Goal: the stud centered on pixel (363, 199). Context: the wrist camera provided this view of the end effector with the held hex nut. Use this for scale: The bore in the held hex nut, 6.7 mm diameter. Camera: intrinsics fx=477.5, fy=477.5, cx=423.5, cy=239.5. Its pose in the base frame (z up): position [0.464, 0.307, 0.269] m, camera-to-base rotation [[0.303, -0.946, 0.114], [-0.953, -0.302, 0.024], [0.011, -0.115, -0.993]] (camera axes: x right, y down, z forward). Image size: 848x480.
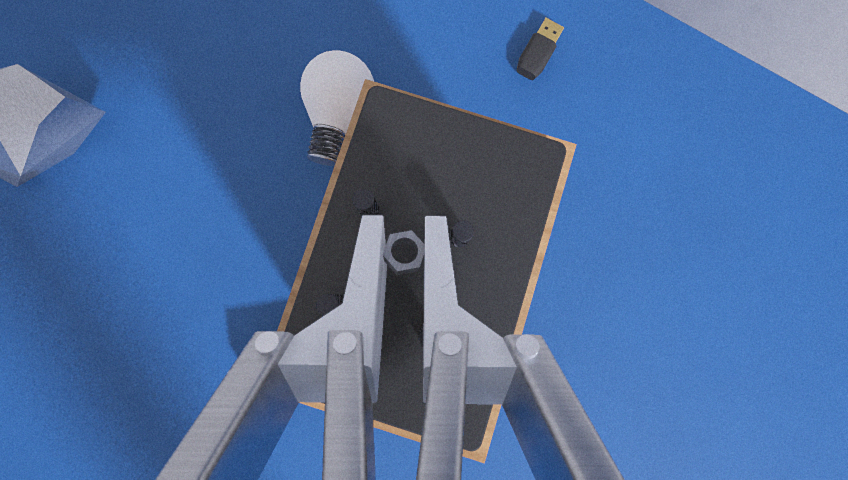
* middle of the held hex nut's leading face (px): (403, 255)
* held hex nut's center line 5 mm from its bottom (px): (404, 250)
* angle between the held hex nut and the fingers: 68°
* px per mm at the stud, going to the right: 3.8
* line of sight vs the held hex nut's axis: 15°
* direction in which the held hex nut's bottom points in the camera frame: [-0.08, 0.28, 0.96]
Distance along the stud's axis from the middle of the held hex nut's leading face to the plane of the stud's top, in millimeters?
Hard to tell when looking along the axis: probably 0 to 9 mm. A look from the side would settle it.
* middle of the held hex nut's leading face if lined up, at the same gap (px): (362, 197)
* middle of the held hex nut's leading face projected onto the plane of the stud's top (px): (404, 256)
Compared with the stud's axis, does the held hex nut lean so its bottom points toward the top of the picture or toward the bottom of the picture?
down
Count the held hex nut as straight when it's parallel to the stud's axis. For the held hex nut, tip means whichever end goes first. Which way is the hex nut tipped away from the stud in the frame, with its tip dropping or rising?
dropping
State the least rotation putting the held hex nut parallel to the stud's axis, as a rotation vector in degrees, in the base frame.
[-1, -10, 0]
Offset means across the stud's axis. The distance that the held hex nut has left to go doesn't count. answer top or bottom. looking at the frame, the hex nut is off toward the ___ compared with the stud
bottom
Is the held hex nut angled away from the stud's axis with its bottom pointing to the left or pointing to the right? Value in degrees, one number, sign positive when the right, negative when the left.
-4
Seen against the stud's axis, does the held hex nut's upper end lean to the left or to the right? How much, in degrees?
right, 4°
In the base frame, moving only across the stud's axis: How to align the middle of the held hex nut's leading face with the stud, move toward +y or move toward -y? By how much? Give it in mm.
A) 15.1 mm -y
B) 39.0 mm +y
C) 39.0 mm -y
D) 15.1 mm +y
D
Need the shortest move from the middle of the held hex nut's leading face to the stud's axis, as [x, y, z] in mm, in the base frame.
[11.3, 15.1, 0.0]
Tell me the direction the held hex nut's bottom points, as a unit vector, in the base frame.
[-0.18, 0.02, -0.98]
